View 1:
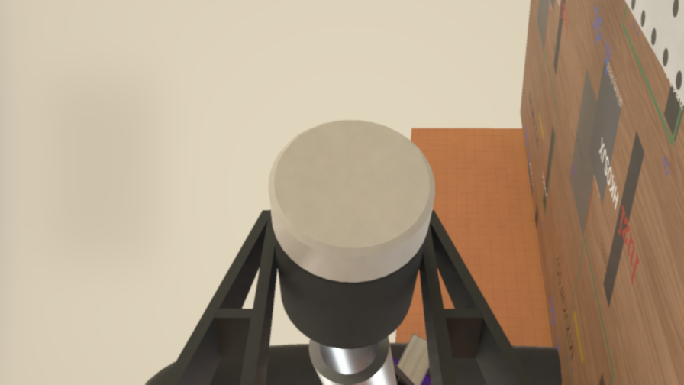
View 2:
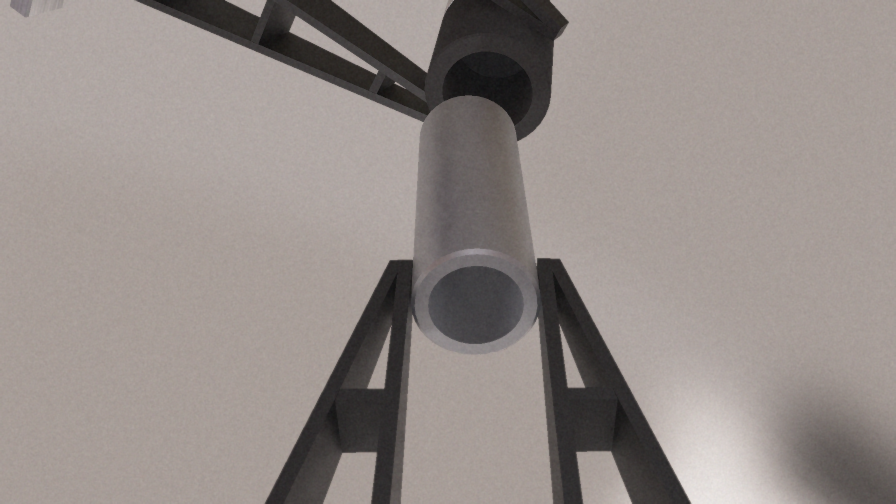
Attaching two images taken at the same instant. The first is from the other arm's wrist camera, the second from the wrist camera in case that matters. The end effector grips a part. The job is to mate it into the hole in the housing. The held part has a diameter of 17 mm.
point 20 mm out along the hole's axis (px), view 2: (478, 145)
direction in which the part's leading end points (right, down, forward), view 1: [-0.11, -0.51, -0.86]
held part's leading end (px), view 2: (467, 140)
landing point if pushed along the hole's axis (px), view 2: (478, 83)
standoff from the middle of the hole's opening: 21.8 mm
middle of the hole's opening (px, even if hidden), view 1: (346, 287)
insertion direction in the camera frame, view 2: [0.11, -0.60, 0.79]
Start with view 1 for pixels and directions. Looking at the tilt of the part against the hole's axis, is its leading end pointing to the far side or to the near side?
near side
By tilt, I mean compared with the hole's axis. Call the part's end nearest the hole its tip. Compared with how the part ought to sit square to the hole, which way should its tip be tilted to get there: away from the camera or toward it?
Away from the camera
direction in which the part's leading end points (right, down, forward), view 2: [-0.01, -0.53, 0.85]
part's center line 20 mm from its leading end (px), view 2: (470, 195)
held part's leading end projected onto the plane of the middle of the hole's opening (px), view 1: (351, 299)
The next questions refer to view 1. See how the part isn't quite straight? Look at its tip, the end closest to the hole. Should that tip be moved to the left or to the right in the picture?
Right
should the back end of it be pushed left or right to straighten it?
left
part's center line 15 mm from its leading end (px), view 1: (355, 365)
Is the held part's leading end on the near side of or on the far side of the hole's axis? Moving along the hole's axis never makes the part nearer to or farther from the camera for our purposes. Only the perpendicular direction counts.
near side
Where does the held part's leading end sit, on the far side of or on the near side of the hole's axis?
near side
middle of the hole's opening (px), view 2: (487, 93)
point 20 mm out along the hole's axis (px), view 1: (344, 330)
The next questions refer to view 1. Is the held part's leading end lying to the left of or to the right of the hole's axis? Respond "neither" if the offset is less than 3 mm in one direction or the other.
neither
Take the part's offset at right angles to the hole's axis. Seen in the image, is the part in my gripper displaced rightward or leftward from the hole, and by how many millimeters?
Rightward, 1.1 mm
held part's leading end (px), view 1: (348, 344)
